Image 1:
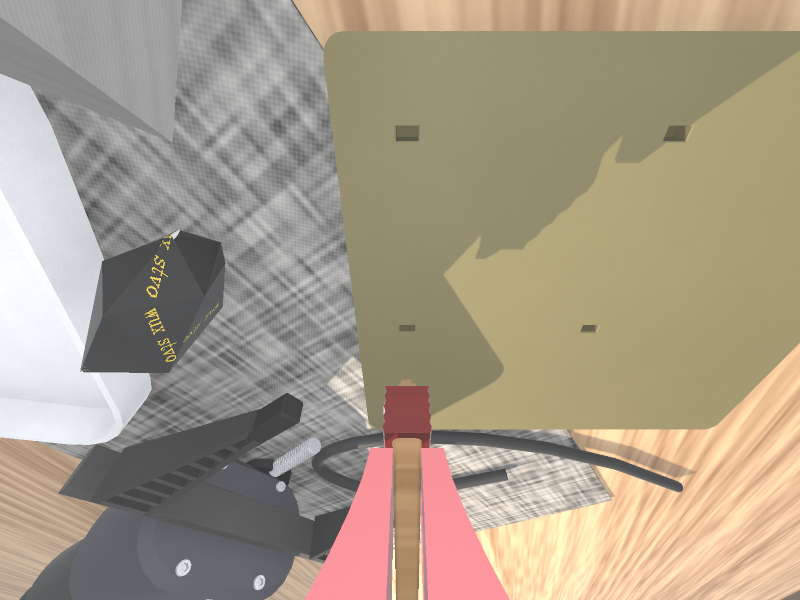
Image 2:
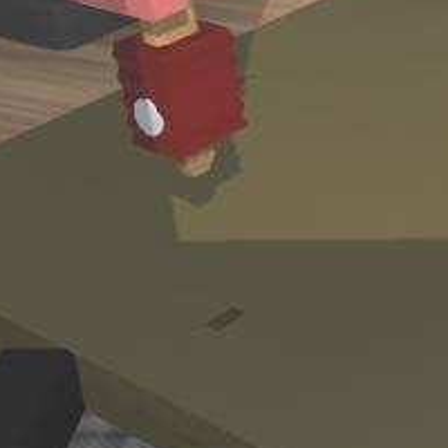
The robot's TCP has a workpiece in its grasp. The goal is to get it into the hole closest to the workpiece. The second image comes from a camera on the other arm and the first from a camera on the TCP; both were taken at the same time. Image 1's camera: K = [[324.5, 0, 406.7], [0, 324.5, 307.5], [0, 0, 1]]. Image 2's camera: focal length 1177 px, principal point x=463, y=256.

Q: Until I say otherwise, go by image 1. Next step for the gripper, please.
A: It's lined up and straight, so push it straight in.
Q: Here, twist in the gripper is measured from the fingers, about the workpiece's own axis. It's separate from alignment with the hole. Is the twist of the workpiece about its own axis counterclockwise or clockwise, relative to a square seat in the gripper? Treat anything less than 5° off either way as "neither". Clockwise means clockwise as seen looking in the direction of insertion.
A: neither
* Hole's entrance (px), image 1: x=407, y=328
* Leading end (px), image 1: x=407, y=381
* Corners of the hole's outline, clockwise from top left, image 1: x=399, y=325, x=414, y=325, x=414, y=332, x=399, y=332
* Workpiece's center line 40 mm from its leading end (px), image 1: x=407, y=565
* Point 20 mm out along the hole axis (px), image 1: x=407, y=377
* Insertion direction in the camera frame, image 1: [0.00, -0.61, 0.79]
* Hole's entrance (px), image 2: x=225, y=317
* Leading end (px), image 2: x=197, y=172
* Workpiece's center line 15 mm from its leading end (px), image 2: x=175, y=56
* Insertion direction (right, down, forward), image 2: [0.05, 0.85, 0.53]
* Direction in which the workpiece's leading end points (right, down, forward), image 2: [0.05, 0.85, 0.53]
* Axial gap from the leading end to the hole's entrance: 21.4 mm
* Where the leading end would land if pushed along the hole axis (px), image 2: x=225, y=317
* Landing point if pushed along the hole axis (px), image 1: x=407, y=328
